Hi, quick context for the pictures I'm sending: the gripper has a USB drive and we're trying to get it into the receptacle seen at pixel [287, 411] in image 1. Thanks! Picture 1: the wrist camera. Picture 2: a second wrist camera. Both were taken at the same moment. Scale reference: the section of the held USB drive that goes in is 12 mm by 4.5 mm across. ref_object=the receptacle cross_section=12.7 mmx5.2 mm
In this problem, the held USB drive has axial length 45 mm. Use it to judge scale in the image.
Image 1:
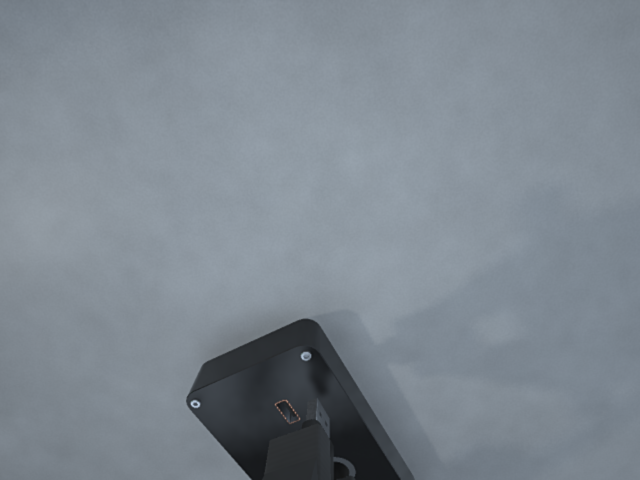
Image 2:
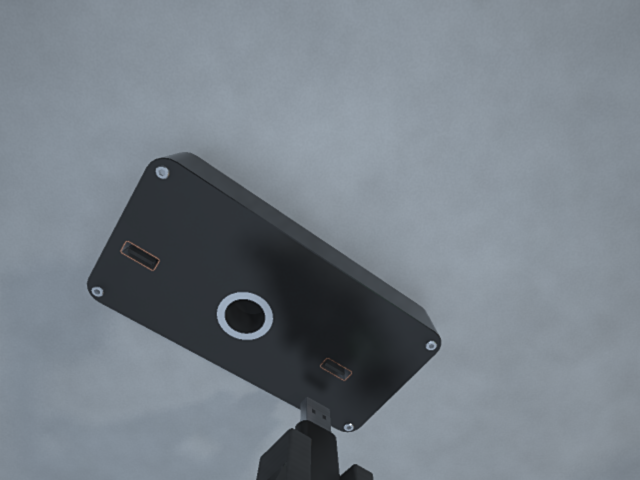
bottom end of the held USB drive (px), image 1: (318, 409)
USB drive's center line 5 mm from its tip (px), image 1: (318, 419)
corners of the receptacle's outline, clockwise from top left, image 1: (275, 404), (285, 399), (299, 419), (289, 423)
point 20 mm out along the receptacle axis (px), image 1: (282, 455)
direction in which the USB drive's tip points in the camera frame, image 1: [0.03, -0.32, 0.95]
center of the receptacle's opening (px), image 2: (336, 369)
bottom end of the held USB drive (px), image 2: (315, 405)
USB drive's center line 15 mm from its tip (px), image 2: (316, 439)
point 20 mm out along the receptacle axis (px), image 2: (338, 409)
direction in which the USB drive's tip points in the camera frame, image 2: [-0.04, -0.36, 0.93]
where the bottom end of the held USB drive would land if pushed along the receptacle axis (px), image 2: (315, 394)
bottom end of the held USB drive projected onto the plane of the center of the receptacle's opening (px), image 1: (318, 397)

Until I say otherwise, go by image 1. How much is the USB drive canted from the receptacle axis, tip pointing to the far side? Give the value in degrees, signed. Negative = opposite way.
+2

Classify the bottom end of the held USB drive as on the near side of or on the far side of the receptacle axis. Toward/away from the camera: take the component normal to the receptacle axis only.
near side

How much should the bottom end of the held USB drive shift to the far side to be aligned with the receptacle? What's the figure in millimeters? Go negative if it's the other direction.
+9
